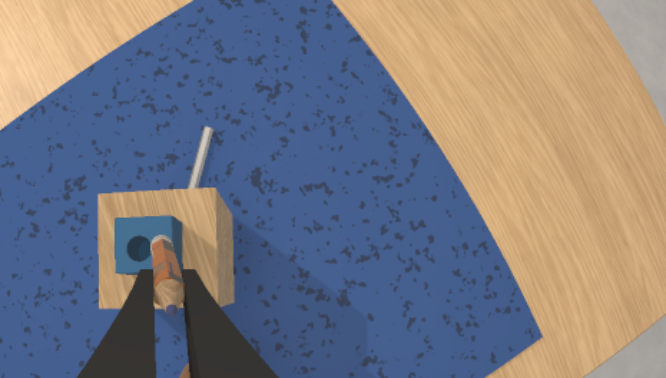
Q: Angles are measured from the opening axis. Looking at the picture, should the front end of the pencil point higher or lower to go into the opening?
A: lower
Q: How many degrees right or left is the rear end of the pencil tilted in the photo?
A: 13° right.
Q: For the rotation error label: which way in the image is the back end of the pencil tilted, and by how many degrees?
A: Right, 13°
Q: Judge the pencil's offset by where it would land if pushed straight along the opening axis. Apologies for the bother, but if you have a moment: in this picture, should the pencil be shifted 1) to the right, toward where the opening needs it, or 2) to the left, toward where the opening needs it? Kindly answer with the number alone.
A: 2
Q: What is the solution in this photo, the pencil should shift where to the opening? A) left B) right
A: A
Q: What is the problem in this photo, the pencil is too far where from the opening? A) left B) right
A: B
